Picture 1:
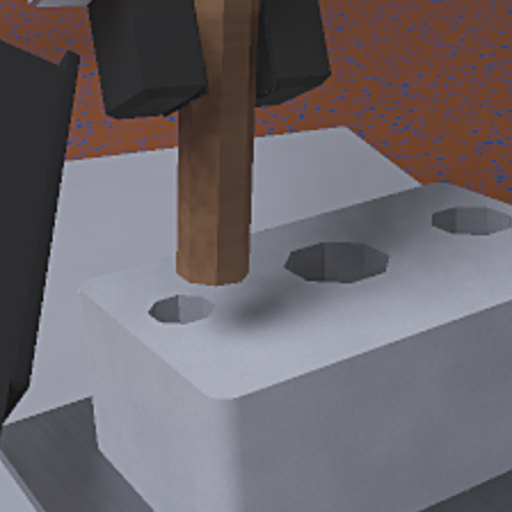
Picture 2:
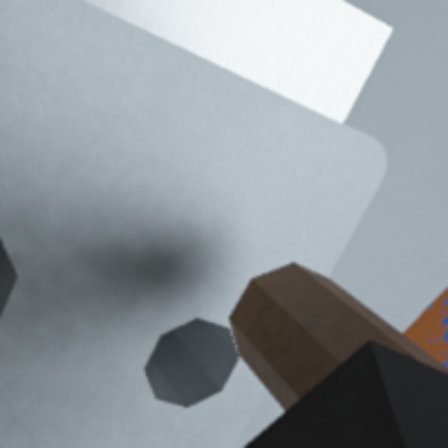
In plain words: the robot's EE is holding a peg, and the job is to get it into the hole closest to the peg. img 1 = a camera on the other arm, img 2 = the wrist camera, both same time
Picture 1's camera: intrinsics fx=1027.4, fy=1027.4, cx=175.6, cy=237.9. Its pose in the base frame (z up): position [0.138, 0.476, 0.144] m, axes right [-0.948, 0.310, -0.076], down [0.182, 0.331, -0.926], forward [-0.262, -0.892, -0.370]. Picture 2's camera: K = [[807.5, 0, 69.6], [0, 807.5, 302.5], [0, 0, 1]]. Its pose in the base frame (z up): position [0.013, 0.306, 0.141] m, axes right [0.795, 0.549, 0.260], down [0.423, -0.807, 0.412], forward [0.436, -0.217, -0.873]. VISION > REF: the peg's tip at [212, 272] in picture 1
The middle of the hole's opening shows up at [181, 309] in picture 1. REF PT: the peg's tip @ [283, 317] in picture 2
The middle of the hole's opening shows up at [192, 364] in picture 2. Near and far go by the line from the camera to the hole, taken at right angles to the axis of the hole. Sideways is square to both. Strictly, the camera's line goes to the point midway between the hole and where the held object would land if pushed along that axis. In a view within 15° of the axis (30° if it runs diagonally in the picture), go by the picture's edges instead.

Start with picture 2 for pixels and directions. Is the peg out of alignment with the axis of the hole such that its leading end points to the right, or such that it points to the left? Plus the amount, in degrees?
Right, 2.2°
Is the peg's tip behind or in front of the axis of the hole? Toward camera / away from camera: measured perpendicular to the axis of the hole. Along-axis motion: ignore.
In front
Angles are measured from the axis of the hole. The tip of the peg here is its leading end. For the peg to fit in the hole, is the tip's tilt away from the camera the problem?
Yes
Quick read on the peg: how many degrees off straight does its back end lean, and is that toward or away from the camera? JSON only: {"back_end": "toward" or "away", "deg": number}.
{"back_end": "toward", "deg": 5.2}
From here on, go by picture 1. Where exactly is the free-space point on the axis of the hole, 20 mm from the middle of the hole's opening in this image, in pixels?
[174, 222]
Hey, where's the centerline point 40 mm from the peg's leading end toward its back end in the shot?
[217, 73]
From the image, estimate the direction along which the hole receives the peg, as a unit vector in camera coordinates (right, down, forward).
[0.08, 0.93, 0.37]
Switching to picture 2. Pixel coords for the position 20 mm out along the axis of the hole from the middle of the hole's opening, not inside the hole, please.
[256, 442]
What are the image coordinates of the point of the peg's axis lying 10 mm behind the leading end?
[320, 352]
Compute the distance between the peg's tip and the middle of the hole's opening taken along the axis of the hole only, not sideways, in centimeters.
1.35 cm
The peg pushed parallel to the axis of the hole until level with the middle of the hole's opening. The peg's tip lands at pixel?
[235, 275]
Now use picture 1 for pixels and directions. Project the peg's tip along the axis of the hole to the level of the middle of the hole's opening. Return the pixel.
[216, 333]
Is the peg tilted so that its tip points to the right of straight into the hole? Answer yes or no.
no
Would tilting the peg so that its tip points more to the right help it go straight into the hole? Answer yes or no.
yes
